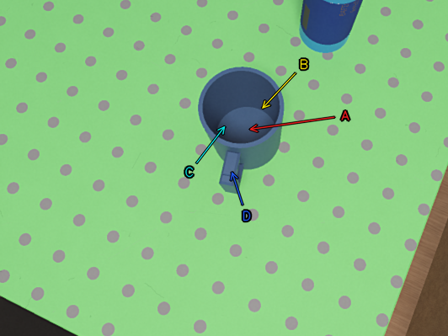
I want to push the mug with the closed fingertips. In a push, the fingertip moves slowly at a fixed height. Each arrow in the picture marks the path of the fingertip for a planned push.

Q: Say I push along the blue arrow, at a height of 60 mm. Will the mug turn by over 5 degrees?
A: Yes.

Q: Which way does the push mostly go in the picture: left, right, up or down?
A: up

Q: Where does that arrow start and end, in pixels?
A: From [242, 204] to [232, 172]
